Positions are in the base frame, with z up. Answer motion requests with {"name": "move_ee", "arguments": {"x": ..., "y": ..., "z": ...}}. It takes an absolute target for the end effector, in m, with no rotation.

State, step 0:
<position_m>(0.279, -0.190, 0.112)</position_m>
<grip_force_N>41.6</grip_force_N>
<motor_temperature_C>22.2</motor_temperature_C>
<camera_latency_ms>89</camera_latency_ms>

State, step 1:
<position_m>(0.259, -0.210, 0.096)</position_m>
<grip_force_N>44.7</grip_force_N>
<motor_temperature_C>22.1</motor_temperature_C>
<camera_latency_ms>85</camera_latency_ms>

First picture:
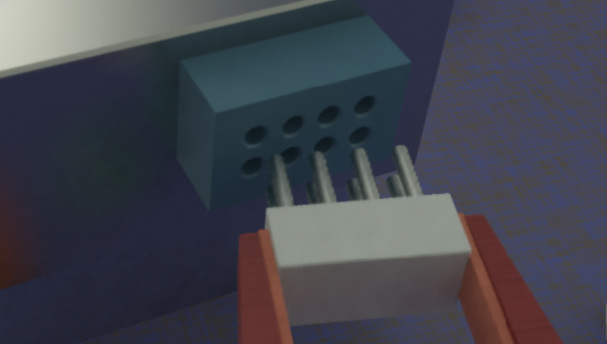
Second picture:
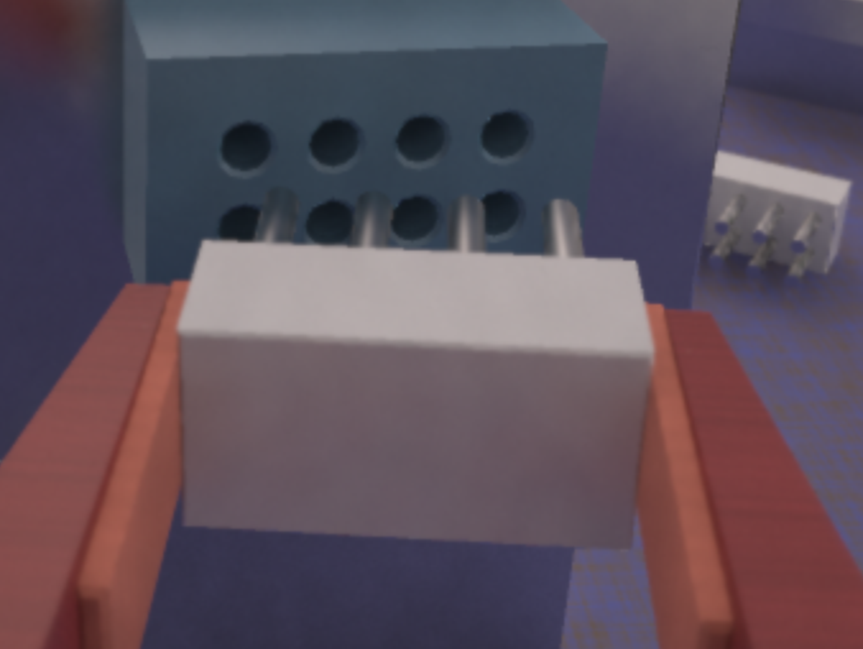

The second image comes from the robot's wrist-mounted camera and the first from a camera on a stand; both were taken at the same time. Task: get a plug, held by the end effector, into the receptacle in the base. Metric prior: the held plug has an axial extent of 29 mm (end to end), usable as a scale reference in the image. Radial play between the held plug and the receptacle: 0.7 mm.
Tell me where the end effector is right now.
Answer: (0.259, -0.210, 0.096)
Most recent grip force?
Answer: 44.7 N
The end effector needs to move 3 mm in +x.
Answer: {"name": "move_ee", "arguments": {"x": 0.262, "y": -0.210, "z": 0.096}}
